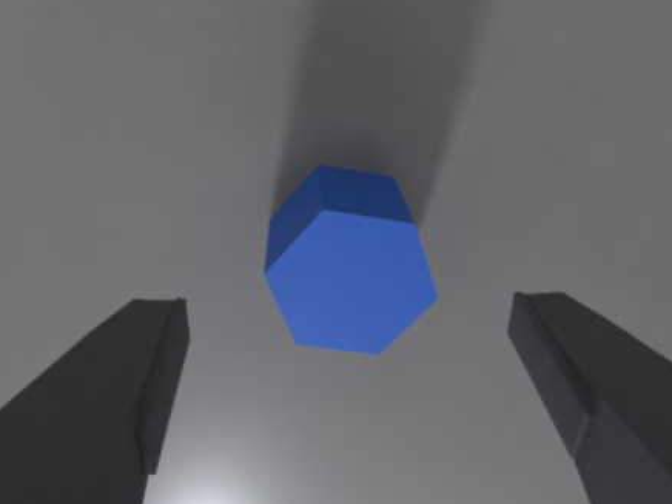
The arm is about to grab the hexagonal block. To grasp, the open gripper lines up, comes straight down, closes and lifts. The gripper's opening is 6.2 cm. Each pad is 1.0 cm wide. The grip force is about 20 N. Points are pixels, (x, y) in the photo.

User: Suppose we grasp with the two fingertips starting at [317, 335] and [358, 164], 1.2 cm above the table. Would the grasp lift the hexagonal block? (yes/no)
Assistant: yes
